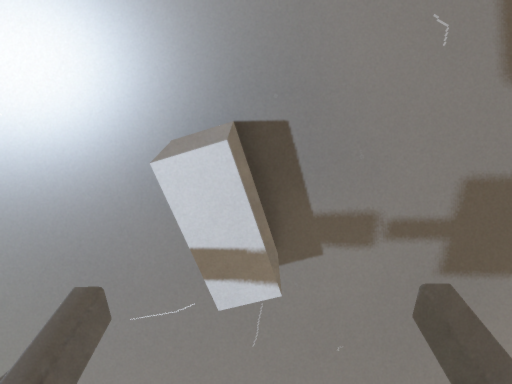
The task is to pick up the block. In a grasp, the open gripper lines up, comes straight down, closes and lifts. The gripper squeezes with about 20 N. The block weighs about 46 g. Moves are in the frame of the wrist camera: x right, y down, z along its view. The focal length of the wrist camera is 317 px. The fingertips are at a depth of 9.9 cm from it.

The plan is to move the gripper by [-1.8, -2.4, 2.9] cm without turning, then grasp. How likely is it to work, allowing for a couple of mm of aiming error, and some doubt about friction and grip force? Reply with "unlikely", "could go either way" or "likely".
likely

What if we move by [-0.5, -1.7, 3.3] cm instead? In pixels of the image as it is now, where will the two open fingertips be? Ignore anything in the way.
[133, 234] and [363, 231]
